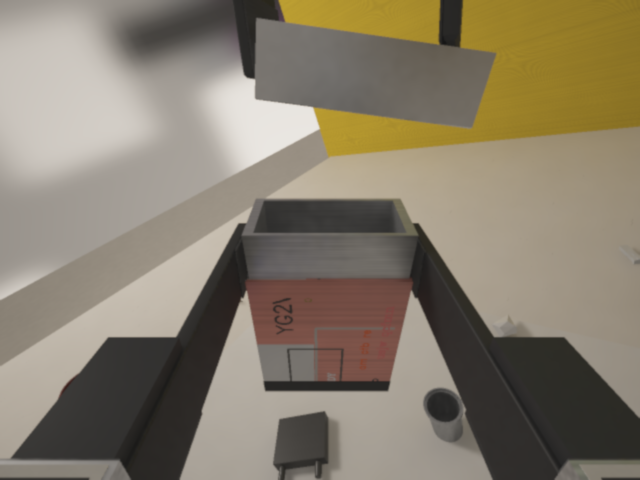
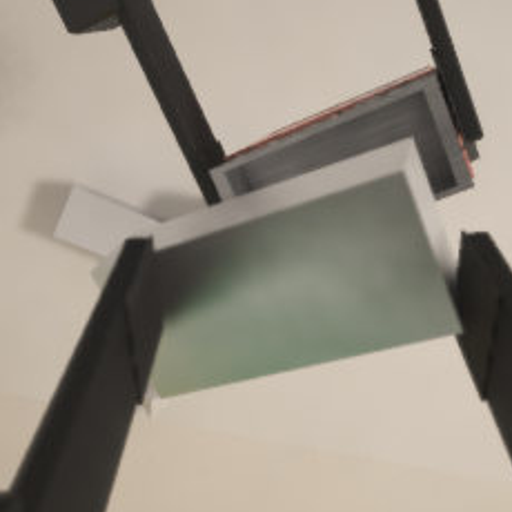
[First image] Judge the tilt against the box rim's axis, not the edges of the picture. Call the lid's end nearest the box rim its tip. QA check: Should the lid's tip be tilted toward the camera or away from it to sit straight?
The tip should be tilted 8° away from the camera.
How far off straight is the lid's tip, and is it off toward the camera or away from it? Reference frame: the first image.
8°, toward the camera
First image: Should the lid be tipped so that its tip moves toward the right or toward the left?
Its tip should move toward the right.
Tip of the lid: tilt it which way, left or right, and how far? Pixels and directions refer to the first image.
6° to the right
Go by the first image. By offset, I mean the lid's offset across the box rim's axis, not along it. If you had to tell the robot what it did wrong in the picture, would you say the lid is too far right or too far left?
I'd say it's too far right.
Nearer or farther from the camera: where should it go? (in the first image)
nearer
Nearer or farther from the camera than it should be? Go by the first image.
farther
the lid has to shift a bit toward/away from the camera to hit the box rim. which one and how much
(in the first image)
toward, 7.4 mm
